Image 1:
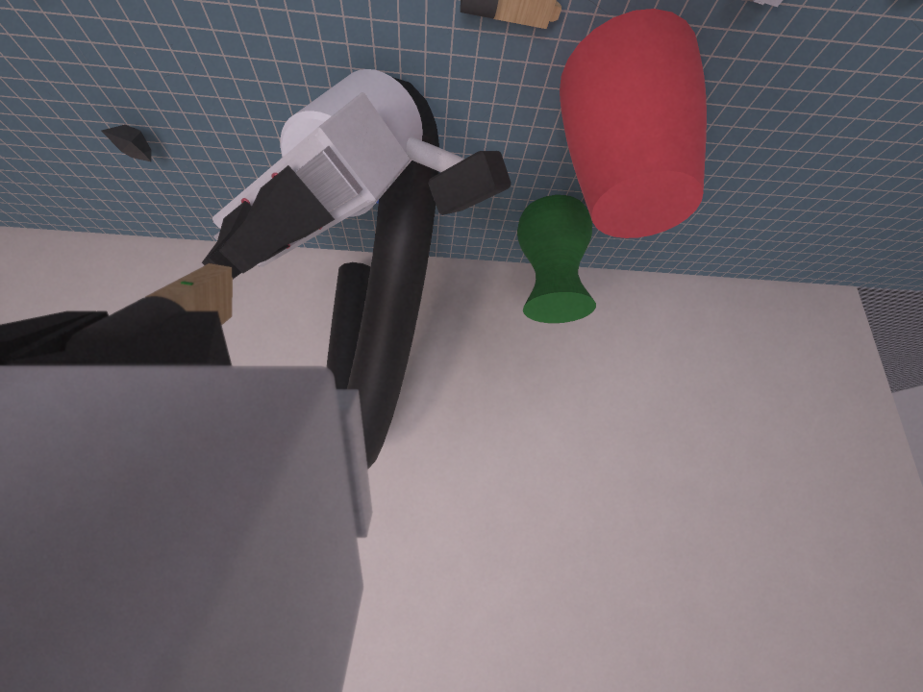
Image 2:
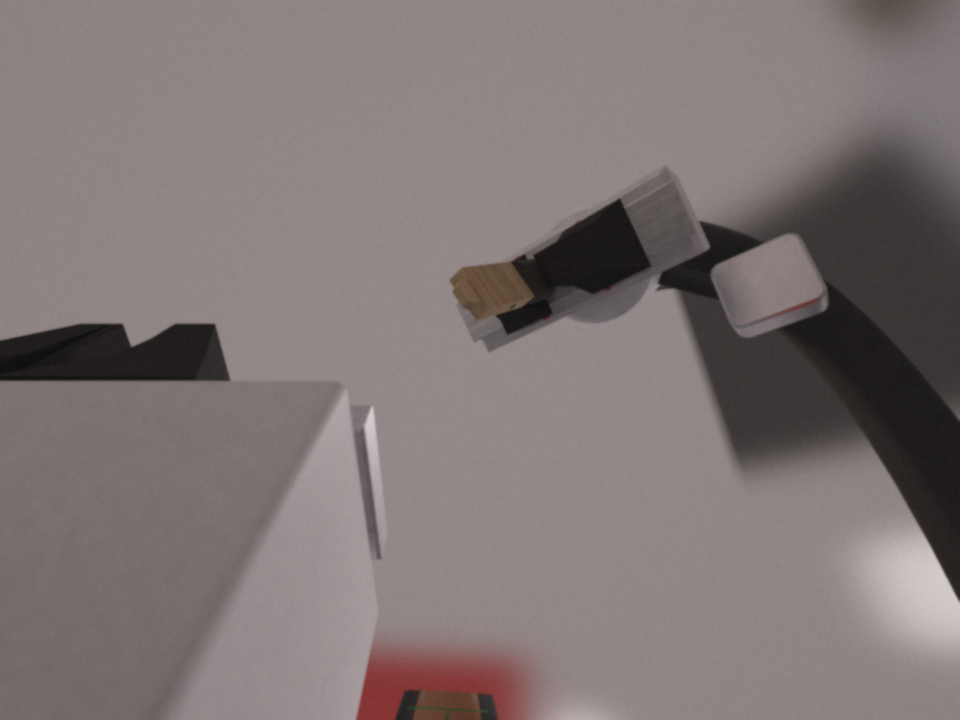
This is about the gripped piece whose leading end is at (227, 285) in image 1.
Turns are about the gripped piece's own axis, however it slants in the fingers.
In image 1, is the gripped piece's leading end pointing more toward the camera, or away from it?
away

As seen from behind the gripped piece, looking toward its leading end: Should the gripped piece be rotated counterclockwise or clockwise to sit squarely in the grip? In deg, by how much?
11 degrees counterclockwise

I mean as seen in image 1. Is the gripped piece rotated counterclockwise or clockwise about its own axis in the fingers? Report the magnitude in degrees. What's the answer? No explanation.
11 degrees clockwise

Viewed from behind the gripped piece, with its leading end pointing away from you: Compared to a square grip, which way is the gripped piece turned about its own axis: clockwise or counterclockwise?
clockwise

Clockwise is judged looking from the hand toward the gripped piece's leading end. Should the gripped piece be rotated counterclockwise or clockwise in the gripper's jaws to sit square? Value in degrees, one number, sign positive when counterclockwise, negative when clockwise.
11
